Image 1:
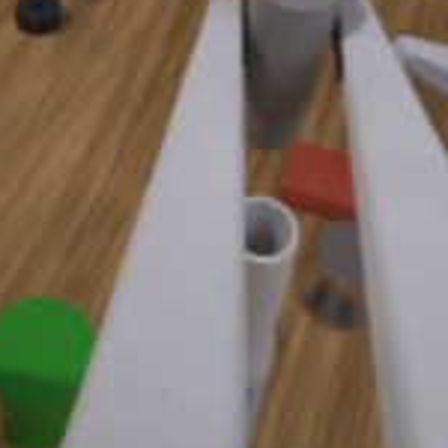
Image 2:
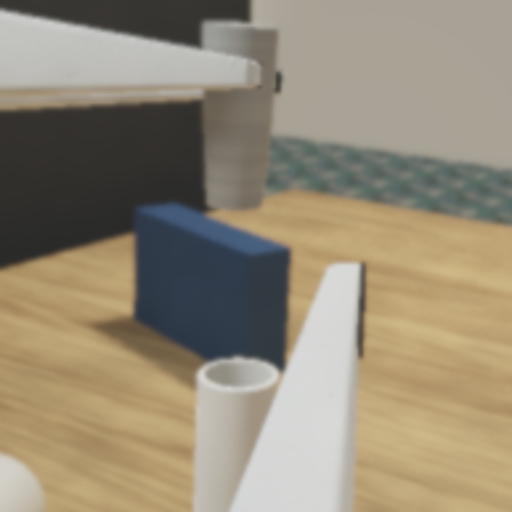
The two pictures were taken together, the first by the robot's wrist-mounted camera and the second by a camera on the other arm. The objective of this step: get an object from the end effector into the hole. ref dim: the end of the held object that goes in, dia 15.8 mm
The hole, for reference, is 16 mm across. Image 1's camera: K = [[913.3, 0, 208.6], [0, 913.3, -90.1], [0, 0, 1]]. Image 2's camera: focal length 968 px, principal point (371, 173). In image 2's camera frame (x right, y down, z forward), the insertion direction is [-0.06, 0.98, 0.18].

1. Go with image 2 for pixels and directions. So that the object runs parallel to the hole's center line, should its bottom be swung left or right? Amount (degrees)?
0°

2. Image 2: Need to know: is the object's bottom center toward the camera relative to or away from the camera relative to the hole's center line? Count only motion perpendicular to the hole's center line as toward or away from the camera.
away
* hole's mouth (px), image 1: (261, 227)
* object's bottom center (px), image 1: (267, 127)
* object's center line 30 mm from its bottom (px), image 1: (290, 22)
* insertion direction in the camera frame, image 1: [-0.11, 0.81, 0.57]
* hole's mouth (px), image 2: (238, 373)
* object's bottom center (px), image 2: (235, 204)
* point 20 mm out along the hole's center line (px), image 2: (241, 290)
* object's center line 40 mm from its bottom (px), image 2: (241, 27)
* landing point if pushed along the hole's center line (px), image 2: (229, 365)
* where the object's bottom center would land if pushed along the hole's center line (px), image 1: (243, 239)
